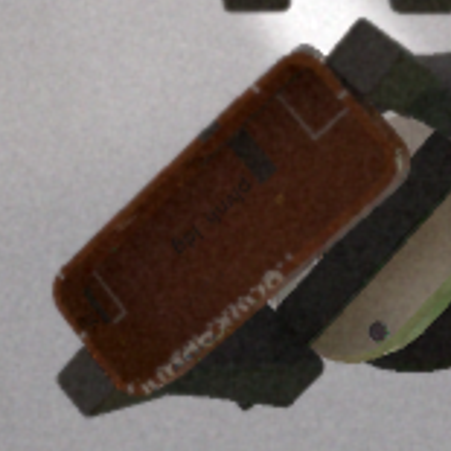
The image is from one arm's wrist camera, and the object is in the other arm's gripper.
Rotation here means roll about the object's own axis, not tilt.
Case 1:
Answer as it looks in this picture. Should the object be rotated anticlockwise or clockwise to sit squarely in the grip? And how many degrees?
6.8° anticlockwise
